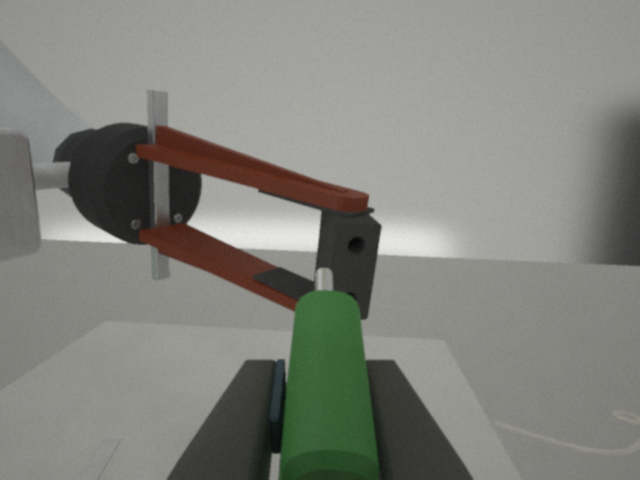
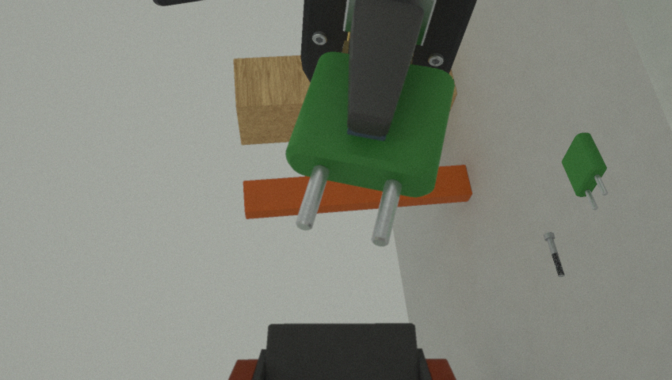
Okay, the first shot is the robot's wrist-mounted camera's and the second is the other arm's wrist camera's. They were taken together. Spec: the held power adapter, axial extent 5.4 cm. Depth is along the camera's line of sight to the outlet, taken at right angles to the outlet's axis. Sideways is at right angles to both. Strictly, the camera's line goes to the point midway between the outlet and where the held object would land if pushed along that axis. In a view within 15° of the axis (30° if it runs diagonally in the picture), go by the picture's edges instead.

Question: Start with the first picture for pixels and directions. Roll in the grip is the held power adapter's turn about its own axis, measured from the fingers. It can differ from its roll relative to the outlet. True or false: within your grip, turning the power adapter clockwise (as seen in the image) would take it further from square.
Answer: True

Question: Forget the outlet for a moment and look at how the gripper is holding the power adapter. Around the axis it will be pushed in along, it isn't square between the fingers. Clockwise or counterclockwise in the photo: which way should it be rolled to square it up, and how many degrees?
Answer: counterclockwise, 7 degrees

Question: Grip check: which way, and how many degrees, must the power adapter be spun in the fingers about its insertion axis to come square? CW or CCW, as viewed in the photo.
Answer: CCW 7°

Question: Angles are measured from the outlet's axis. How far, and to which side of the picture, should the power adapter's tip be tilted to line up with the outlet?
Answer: 15° to the left

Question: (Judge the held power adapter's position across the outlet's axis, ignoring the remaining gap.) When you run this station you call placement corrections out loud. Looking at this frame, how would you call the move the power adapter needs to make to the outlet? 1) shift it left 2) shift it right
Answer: 2

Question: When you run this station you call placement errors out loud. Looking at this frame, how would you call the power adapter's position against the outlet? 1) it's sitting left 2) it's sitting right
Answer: 1

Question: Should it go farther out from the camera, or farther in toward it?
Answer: Farther out from the camera, 7.9 mm.

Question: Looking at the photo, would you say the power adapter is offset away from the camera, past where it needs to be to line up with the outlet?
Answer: No

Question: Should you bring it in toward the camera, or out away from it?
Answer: Out away from it

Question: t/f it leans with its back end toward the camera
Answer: false
